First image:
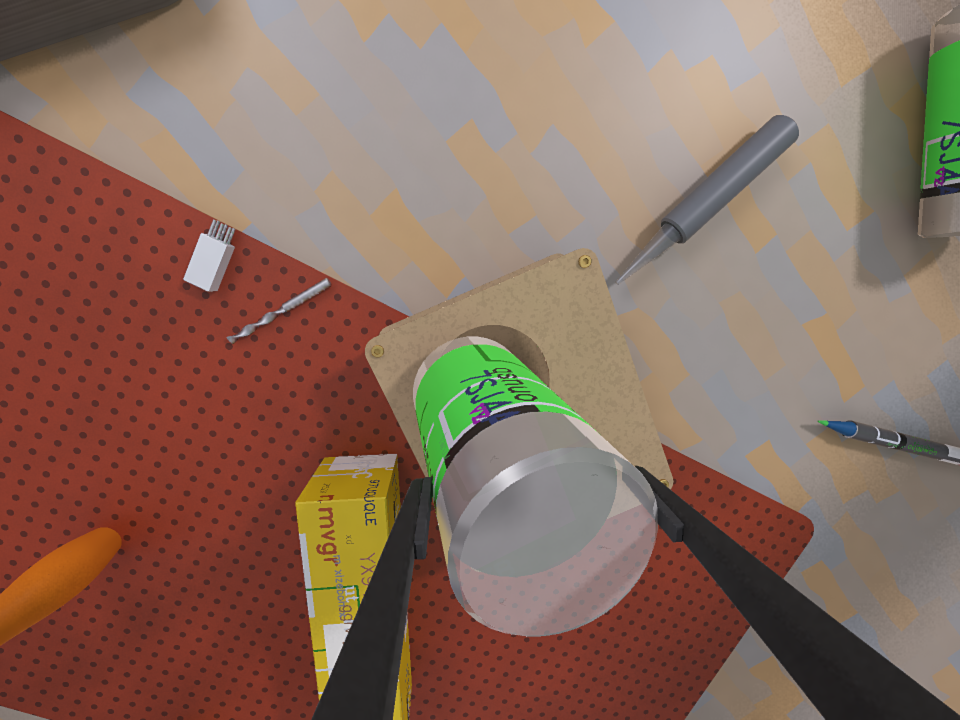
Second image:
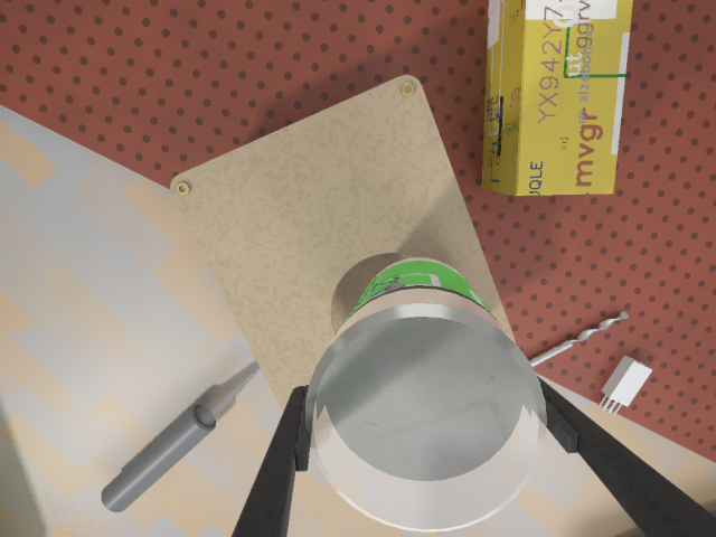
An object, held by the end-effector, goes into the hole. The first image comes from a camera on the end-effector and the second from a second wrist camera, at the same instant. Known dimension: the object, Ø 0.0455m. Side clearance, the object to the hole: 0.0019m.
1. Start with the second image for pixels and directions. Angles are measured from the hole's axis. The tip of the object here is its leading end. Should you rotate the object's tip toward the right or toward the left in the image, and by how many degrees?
Toward the left, 5°

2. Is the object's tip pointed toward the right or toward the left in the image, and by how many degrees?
Toward the right, 5°

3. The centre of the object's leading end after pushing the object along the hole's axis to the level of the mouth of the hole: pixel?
(416, 309)

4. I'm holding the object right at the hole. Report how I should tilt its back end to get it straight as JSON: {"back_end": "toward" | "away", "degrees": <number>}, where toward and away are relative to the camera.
{"back_end": "away", "degrees": 8}

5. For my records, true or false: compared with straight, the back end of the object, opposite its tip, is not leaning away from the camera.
True

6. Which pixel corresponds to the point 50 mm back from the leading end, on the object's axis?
(420, 351)

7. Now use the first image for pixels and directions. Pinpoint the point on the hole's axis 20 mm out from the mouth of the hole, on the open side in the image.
(498, 395)

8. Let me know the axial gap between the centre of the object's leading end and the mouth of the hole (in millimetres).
6 mm

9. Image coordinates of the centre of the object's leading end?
(468, 390)

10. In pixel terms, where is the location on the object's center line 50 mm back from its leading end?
(500, 446)

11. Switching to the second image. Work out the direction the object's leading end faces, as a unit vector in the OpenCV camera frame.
[0.10, -0.13, 0.99]

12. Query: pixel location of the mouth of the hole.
(391, 312)

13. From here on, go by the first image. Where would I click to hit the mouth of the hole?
(492, 383)

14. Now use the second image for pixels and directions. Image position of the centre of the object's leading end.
(418, 314)

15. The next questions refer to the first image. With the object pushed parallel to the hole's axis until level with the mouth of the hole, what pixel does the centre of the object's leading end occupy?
(468, 386)

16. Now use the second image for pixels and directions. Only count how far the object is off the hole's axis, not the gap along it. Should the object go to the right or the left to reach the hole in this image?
The left

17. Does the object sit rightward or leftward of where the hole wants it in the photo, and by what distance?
Rightward, 10 mm

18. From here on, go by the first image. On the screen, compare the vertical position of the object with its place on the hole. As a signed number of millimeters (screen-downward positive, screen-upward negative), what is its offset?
+1 mm

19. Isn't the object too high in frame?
No
